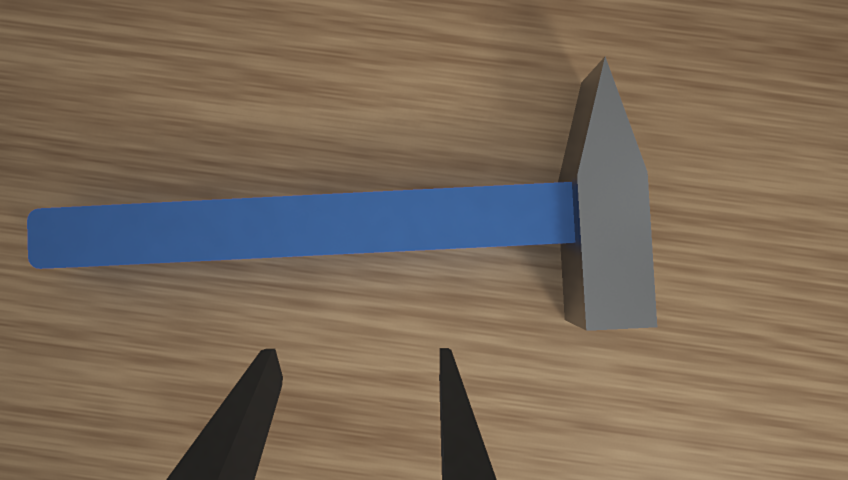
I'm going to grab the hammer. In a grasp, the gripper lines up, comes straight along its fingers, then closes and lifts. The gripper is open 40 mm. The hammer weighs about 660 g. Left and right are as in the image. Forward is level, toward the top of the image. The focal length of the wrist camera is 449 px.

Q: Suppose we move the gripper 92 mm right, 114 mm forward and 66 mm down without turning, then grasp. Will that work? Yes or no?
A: No
